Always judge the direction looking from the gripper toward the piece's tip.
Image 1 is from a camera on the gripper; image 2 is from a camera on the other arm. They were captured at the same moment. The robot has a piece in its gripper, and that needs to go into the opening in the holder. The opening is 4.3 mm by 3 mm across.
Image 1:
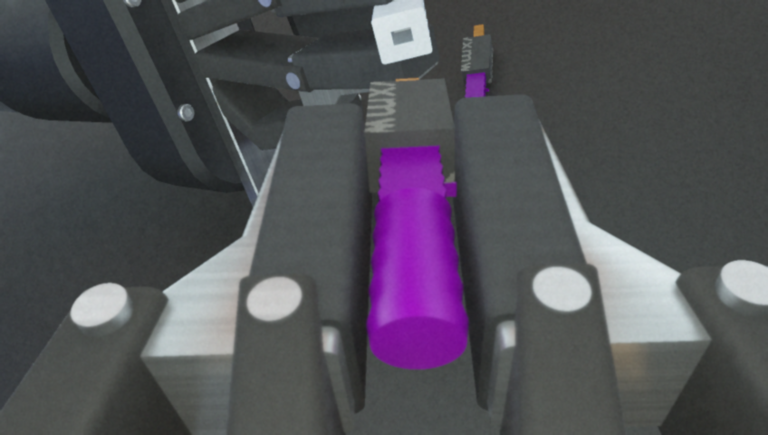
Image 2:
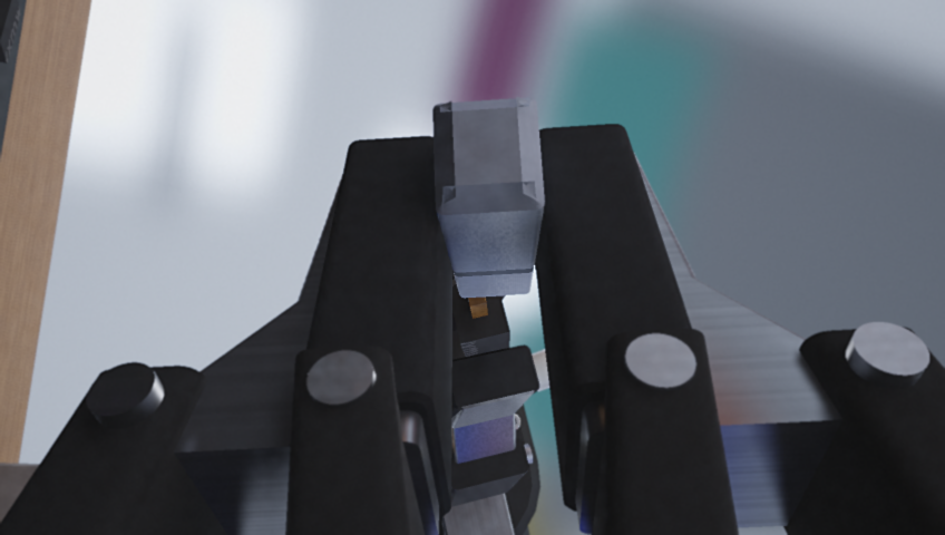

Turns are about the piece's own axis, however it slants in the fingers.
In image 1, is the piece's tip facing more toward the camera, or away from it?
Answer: away
